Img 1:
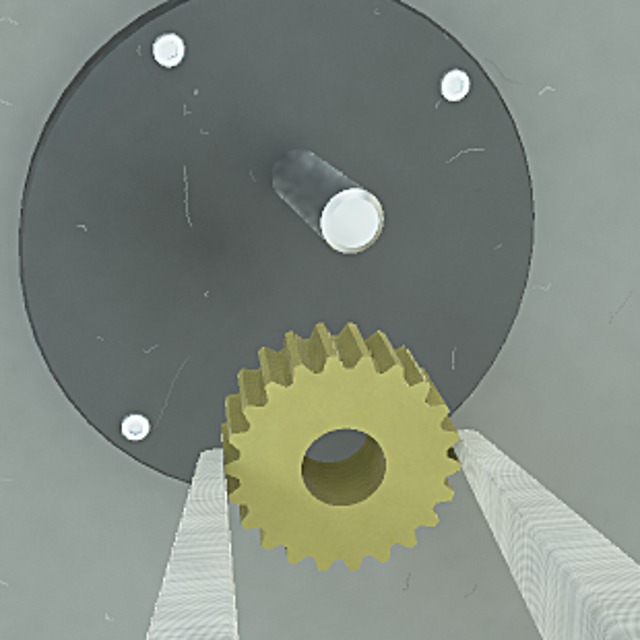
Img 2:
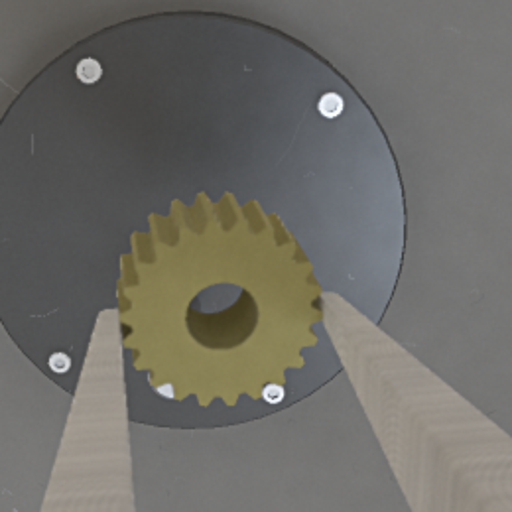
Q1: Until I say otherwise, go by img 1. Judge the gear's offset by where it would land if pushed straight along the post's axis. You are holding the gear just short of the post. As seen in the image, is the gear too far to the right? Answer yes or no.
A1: No
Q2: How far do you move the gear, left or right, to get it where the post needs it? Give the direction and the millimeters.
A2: 8.8 mm right
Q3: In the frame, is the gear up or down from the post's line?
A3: It's down from the line in the frame.
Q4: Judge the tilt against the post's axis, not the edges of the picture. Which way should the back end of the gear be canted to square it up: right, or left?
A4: It should be canted right.
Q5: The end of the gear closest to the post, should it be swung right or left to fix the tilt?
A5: It should be swung left.
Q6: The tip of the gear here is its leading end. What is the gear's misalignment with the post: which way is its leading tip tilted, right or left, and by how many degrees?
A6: Right, 7 degrees
